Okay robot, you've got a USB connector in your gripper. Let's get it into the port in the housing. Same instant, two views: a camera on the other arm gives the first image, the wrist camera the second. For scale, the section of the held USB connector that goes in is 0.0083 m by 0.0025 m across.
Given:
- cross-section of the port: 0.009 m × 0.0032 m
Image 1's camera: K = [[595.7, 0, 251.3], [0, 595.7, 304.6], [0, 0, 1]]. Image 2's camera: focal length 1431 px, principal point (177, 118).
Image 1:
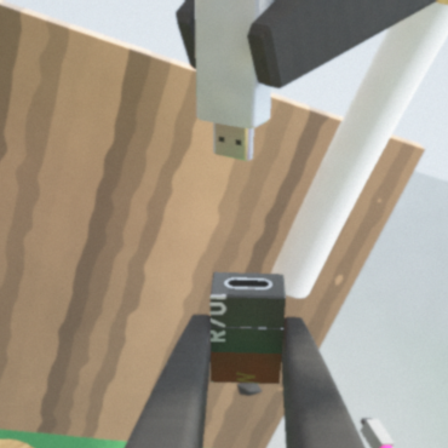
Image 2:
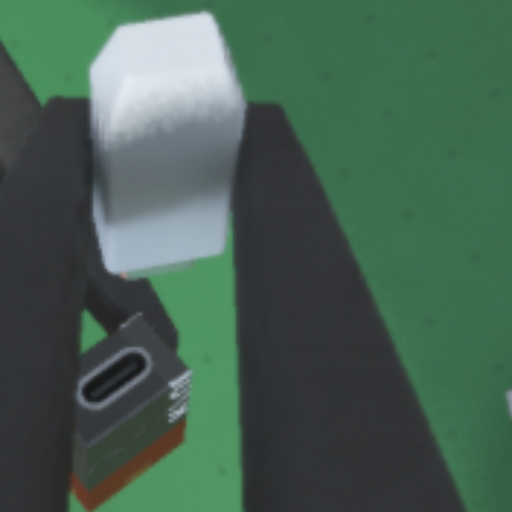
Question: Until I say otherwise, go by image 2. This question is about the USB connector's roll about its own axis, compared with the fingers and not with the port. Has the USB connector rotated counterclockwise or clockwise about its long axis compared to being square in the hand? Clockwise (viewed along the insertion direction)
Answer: Counterclockwise

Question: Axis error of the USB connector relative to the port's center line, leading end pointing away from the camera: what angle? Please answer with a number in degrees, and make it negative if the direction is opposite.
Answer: 0

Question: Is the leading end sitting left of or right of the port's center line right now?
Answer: Right

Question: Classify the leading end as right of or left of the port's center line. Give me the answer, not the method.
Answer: Right

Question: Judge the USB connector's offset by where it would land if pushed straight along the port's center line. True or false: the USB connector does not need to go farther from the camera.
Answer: True

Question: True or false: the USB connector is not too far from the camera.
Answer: False

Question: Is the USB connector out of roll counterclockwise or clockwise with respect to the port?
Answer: Clockwise

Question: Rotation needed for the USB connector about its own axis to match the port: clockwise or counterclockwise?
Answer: Counterclockwise

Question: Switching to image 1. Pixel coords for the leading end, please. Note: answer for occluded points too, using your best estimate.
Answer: (232, 156)

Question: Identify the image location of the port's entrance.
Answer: (248, 283)

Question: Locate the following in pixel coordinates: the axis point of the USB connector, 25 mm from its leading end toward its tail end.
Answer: (235, 14)

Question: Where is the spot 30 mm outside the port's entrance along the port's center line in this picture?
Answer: (253, 147)

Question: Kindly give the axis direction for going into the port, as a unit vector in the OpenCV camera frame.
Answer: [-0.03, 0.84, 0.54]

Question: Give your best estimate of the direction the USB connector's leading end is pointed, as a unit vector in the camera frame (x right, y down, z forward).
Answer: [-0.03, 0.84, 0.54]

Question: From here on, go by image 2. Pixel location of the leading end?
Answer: (157, 265)

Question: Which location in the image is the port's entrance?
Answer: (114, 377)

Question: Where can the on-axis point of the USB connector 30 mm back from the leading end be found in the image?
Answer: (166, 103)

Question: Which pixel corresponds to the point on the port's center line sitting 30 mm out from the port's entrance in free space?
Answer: (115, 259)

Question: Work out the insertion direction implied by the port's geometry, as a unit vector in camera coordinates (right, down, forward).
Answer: [-0.04, 0.56, 0.83]

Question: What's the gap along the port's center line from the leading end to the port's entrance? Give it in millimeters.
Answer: 27.5 mm

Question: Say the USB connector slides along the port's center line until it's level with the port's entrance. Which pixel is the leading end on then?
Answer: (150, 371)

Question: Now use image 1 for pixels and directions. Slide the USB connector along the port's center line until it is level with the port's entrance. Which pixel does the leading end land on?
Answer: (230, 278)
